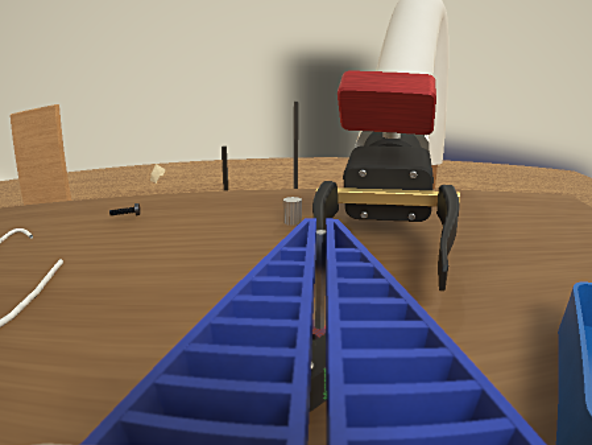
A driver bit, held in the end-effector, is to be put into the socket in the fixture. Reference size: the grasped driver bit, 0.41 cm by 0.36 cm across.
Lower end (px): (319, 326)
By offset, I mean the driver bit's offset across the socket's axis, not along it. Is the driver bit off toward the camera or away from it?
away
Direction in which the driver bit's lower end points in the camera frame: [-0.02, 0.91, 0.42]
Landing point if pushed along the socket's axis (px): (319, 332)
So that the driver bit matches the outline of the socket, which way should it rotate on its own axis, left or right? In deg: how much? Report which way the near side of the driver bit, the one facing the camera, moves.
Hard to tell from this view: probably between 61 degrees left and 13 degrees left. A closer look or another angle would help.
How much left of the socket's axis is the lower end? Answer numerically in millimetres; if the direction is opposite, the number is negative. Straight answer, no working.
-3
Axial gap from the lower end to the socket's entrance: 3 mm
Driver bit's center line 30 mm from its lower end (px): (320, 256)
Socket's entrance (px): (312, 337)
